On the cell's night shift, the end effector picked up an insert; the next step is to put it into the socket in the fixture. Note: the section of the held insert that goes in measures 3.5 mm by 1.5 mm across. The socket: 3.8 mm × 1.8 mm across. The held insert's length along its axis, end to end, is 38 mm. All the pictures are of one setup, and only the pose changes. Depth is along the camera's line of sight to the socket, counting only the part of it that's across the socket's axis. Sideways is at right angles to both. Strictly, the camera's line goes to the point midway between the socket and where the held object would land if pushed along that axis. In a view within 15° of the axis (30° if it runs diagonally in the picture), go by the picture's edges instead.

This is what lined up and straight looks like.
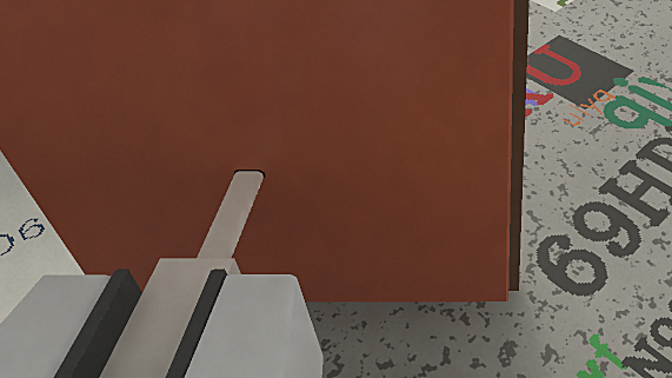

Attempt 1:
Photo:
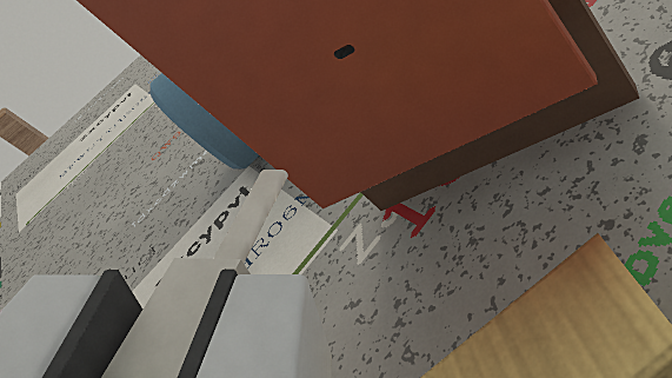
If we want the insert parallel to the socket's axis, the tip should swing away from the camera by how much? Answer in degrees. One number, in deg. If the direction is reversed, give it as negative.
4

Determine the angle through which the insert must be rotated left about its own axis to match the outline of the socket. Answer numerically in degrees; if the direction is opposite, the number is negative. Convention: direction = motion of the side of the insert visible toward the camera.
23

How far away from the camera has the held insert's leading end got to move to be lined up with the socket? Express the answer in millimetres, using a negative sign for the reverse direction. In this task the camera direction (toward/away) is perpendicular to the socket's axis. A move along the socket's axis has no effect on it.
1.4

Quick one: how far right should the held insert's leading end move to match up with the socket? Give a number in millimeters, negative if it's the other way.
3.3
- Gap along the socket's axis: 29.6 mm

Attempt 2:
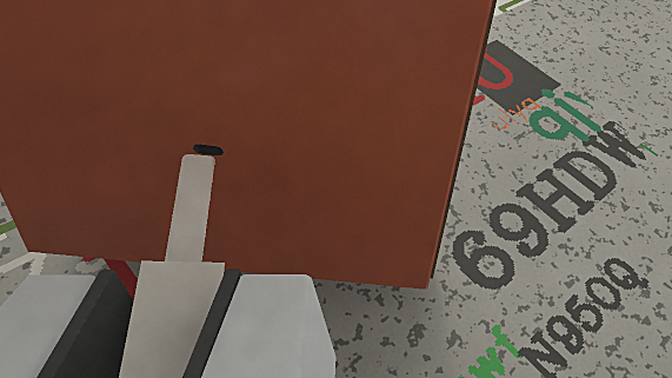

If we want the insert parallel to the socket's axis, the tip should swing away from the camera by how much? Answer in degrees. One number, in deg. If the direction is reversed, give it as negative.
4

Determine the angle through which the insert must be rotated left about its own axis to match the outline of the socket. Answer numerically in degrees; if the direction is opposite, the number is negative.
13

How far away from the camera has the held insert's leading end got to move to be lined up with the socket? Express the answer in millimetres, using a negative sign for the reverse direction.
5.2
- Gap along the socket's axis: 6.0 mm

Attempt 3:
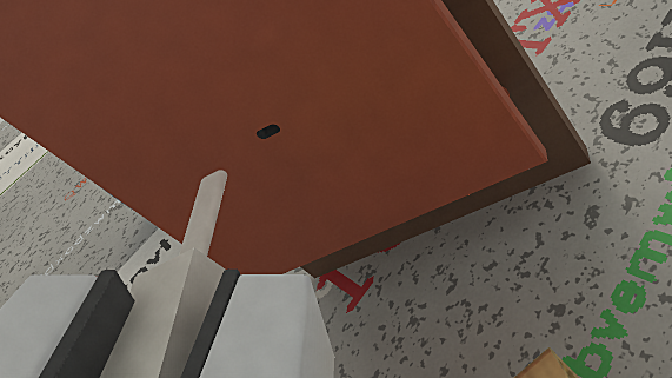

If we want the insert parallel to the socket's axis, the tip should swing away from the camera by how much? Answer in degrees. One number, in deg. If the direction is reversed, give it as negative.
-3

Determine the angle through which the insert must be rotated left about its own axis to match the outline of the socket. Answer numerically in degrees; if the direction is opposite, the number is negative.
2

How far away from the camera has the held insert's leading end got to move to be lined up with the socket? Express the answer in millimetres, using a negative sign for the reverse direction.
3.5

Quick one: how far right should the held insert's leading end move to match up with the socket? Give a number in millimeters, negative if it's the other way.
4.4
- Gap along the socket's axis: 13.8 mm

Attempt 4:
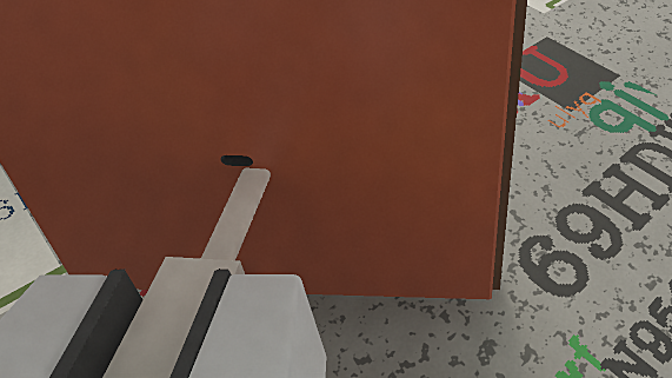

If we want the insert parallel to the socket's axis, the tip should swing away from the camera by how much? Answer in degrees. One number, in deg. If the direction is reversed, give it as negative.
3

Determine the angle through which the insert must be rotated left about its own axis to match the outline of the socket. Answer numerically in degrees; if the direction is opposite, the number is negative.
0

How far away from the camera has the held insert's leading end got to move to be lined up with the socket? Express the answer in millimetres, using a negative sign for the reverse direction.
-0.5

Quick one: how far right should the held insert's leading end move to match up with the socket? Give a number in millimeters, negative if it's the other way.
-2.7
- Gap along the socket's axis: 0.2 mm

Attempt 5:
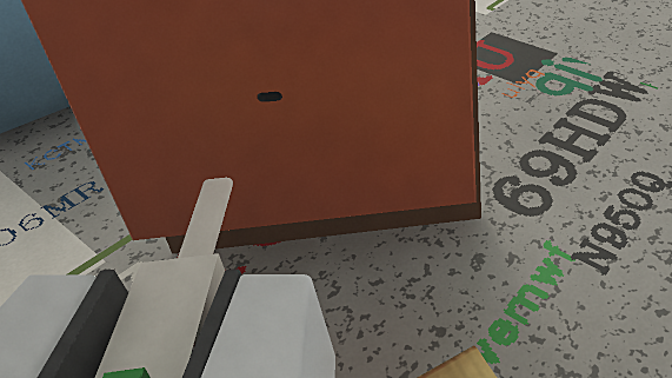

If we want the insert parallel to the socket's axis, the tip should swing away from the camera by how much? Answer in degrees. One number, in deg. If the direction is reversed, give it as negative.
1

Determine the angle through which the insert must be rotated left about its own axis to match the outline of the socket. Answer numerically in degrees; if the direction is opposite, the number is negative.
0

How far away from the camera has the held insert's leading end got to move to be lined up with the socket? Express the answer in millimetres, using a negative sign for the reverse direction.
1.7

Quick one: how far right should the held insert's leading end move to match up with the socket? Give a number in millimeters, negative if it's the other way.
3.1
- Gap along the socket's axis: 23.0 mm
